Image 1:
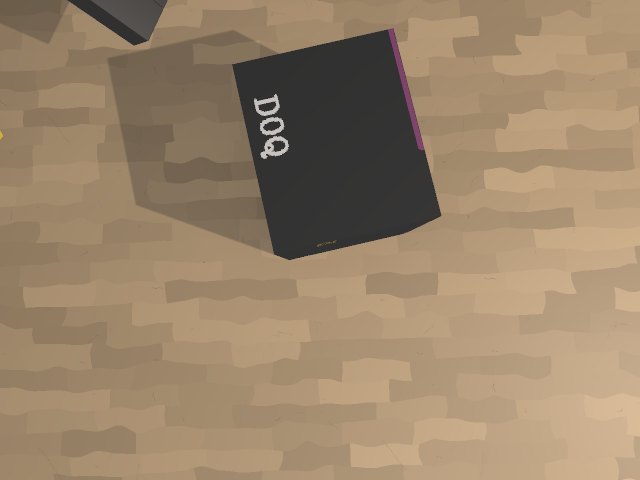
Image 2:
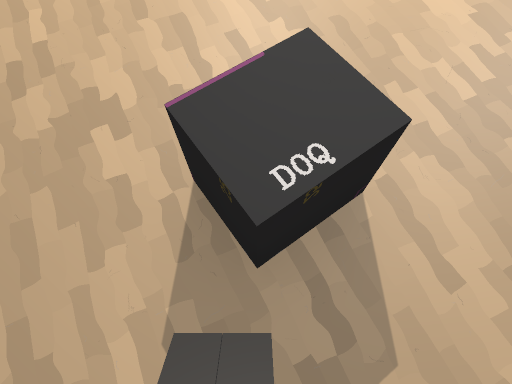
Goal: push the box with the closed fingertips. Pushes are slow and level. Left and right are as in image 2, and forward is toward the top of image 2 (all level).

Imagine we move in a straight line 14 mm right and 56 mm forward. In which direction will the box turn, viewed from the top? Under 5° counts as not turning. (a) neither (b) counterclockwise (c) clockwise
a

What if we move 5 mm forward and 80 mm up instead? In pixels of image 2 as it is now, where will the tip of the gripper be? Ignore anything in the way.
(132, 300)

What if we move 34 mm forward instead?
(227, 241)

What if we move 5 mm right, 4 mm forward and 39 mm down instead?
(246, 340)

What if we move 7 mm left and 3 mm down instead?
(200, 353)

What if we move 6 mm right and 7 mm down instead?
(245, 353)

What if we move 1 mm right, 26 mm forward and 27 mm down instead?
(235, 279)

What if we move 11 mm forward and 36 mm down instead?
(233, 322)
